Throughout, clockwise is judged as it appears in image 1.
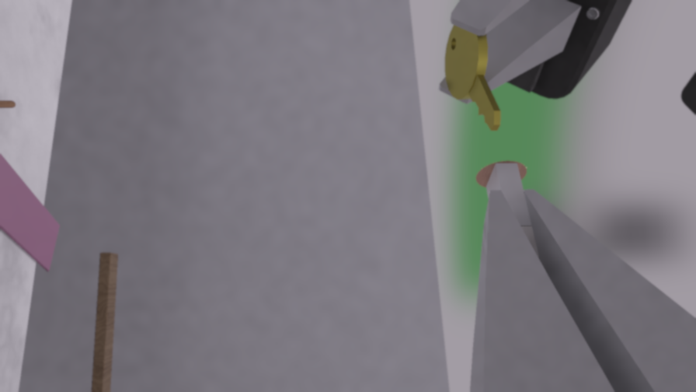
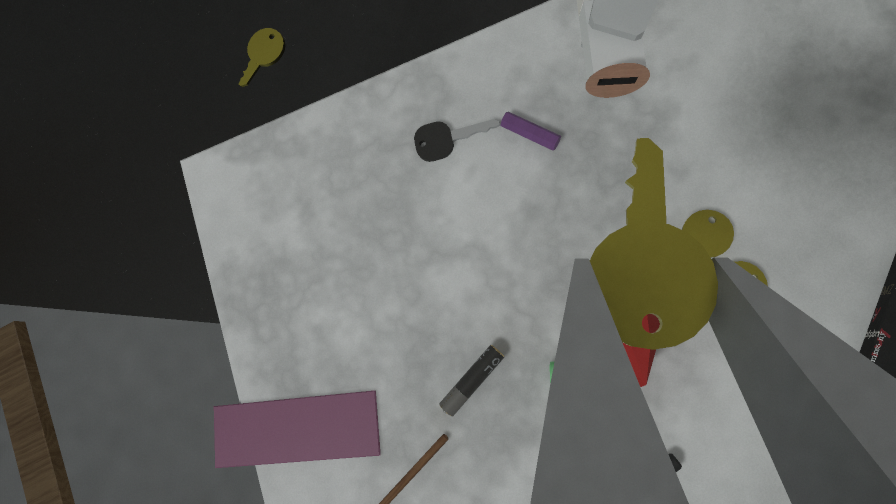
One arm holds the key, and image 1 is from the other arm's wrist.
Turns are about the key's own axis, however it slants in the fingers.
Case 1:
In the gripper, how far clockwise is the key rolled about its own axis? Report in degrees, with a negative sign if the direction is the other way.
9.0
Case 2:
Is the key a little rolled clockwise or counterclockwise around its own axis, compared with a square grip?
clockwise
